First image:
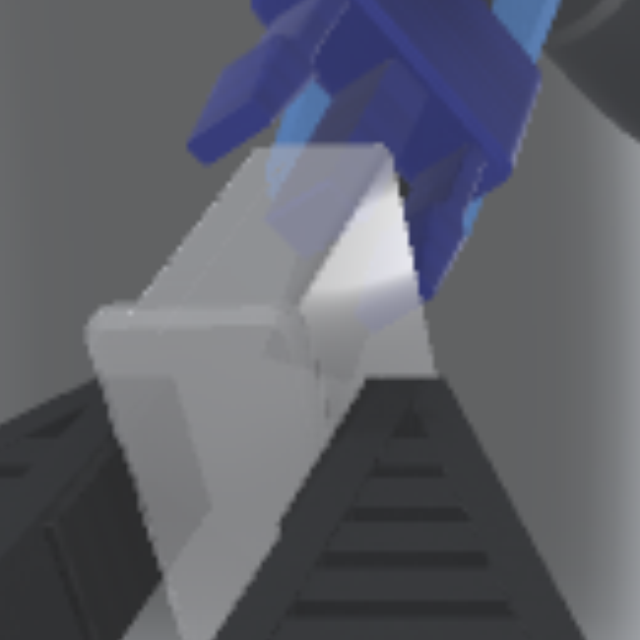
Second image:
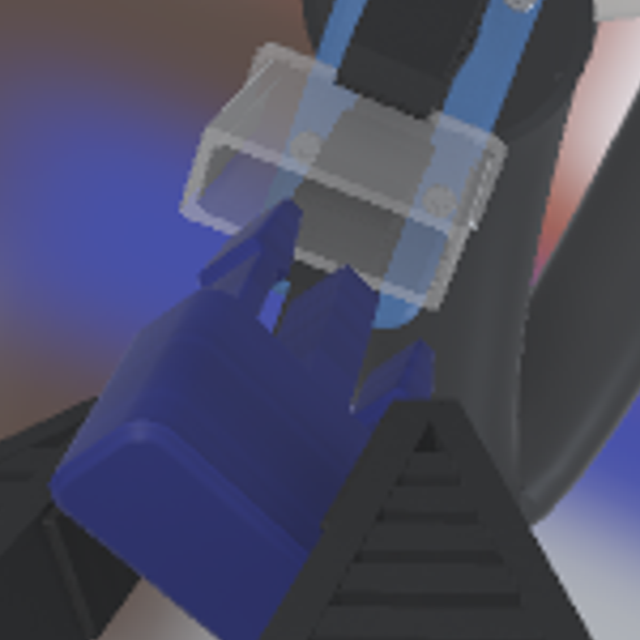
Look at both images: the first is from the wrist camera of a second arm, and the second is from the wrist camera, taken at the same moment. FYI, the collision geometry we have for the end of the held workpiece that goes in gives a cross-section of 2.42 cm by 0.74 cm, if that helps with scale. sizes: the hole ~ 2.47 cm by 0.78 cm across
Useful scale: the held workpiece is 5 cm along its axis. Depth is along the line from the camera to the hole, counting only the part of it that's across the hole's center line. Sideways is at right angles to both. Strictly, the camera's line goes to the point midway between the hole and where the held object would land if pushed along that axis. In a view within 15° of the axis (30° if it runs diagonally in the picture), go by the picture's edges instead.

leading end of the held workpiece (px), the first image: [314, 222]
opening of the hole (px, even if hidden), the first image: [355, 301]
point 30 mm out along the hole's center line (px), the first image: [434, 153]
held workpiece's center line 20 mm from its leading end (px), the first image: [368, 120]
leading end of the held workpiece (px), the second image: [336, 297]
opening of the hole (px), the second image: [325, 222]
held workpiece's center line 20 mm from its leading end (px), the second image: [304, 390]
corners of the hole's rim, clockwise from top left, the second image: [215, 141], [453, 235], [428, 297], [194, 208]
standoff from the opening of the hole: 7 mm
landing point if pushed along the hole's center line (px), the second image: [349, 271]
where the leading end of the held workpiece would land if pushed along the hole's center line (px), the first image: [290, 260]
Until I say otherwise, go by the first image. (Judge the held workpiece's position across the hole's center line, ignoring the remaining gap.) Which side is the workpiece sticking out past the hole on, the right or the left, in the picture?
left
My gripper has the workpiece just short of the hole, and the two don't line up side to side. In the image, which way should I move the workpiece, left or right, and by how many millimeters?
Right, 6 mm
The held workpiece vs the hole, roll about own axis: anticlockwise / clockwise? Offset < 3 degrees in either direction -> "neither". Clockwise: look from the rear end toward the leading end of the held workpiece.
clockwise
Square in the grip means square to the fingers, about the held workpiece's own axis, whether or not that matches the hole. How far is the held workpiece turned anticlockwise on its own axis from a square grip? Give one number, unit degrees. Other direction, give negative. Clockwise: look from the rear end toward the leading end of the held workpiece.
32
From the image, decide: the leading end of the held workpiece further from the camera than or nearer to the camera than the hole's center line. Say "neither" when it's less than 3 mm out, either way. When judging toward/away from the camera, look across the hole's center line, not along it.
neither
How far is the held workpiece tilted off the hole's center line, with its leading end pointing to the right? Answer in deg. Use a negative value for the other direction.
2
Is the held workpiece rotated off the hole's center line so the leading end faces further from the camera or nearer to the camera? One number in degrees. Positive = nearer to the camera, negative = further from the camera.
-2
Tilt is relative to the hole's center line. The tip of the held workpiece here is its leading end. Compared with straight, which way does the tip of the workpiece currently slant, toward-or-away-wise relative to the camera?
Away from the camera
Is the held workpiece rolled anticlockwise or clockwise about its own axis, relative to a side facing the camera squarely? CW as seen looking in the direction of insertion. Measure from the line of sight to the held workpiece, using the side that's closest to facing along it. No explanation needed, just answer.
anticlockwise
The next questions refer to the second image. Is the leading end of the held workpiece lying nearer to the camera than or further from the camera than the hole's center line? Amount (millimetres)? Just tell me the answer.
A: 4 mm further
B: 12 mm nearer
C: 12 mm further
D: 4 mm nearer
A
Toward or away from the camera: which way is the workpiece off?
Away from the camera
